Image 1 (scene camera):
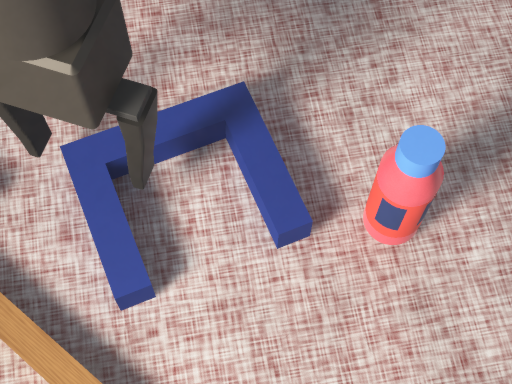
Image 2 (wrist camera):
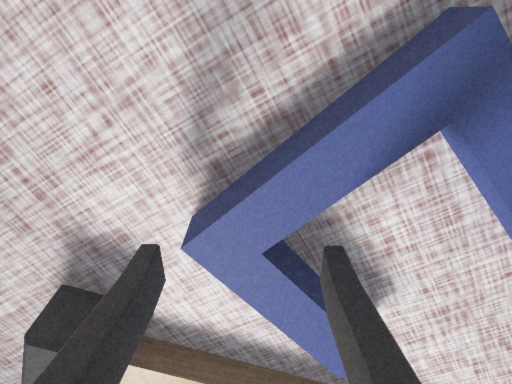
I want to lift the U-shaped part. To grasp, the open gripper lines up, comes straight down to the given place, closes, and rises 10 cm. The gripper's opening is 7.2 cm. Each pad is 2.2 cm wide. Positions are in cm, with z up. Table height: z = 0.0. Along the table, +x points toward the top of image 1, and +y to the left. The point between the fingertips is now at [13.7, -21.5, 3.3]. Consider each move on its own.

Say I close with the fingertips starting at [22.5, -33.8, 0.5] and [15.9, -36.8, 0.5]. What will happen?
The fingers miss it, and close on air.

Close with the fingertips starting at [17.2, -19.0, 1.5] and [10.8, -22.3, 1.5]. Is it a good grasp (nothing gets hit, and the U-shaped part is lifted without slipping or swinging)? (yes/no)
no

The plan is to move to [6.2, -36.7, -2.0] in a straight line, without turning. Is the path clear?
No

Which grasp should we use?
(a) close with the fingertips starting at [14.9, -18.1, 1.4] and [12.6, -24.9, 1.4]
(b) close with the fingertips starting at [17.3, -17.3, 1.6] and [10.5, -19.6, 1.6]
(a)

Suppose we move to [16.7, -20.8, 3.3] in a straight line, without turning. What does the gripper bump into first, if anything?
Nothing

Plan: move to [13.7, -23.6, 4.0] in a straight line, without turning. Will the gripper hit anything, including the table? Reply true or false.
false

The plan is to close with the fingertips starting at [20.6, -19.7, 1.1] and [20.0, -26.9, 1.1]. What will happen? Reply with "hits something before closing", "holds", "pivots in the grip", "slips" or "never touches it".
never touches it

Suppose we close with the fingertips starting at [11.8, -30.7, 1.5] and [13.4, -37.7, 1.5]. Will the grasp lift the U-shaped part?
Yes.

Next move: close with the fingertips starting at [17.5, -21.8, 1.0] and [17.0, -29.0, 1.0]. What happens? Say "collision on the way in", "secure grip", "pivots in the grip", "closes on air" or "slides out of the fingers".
collision on the way in
